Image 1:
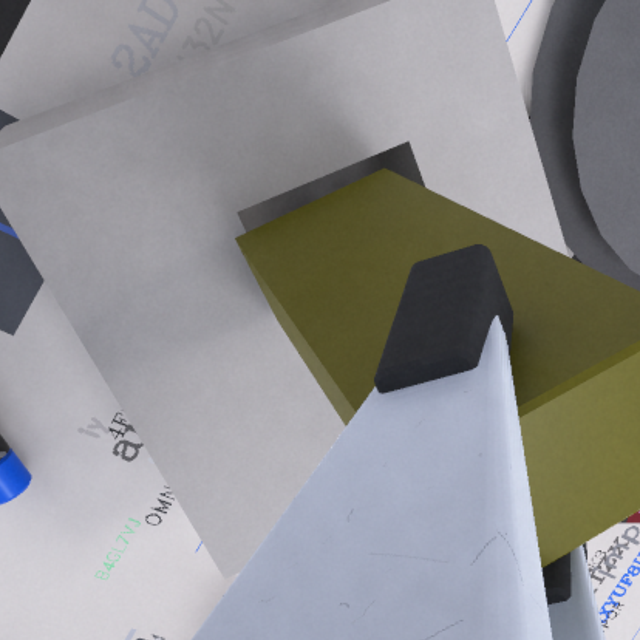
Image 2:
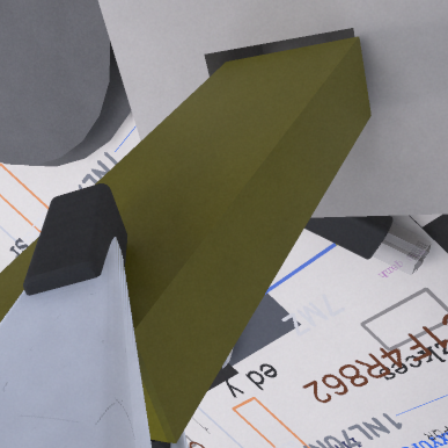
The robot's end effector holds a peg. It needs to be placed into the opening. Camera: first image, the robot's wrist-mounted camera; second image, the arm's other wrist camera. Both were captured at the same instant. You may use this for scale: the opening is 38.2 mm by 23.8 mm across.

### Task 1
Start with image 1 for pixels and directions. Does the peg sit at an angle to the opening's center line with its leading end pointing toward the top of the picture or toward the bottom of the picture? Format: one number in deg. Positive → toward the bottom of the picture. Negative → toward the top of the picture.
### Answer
1
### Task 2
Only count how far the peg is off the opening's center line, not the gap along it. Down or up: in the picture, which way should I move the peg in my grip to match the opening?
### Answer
up
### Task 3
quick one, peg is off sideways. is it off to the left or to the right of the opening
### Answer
to the left
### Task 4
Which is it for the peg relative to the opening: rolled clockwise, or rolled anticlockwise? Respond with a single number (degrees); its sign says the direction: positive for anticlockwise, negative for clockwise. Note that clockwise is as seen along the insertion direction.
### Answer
2
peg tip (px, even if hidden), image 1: (329, 243)
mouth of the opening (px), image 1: (346, 228)
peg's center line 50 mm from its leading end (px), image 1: (403, 309)
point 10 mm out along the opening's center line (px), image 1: (357, 239)
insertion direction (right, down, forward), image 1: [-0.36, -0.36, 0.86]
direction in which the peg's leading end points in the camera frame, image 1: [-0.39, -0.34, 0.85]
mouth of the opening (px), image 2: (282, 88)
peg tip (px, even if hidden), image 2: (297, 86)
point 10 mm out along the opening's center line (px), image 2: (270, 103)
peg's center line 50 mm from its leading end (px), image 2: (218, 182)
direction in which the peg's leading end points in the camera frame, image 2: [0.50, -0.58, 0.65]
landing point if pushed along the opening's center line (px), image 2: (300, 82)
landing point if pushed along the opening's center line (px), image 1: (327, 241)
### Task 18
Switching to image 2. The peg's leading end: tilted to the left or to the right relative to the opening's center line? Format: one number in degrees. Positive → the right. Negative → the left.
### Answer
2
